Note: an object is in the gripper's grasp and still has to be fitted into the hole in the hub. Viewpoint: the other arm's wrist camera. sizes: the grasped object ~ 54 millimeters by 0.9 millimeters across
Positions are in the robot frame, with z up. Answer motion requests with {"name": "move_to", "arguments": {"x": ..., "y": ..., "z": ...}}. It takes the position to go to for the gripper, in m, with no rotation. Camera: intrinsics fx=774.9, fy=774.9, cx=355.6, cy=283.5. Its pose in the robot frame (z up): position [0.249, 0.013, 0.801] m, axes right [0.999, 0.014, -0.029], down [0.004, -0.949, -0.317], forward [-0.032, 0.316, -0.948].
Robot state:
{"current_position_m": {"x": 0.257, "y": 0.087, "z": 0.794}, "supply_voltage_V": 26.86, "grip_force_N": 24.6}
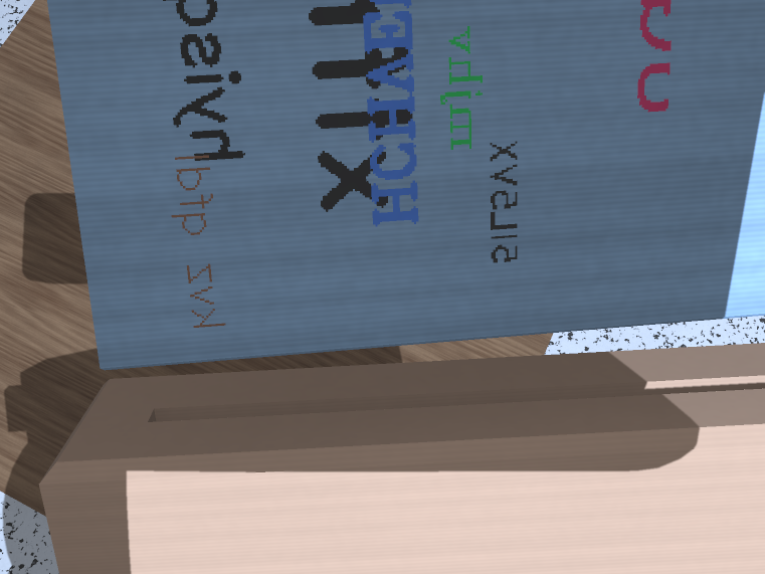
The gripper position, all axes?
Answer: {"x": 0.257, "y": 0.087, "z": 0.794}
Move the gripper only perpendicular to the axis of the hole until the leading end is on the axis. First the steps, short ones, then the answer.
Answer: Now at {"x": 0.257, "y": 0.087, "z": 0.794}
Move by {"x": 0.000, "y": 0.003, "z": -0.004}
x: 0.257 + 0.000 = 0.257
y: 0.087 + 0.003 = 0.090
z: 0.794 - 0.004 = 0.790
=> {"name": "move_to", "arguments": {"x": 0.257, "y": 0.090, "z": 0.790}}
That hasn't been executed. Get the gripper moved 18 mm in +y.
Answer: {"name": "move_to", "arguments": {"x": 0.257, "y": 0.105, "z": 0.794}}
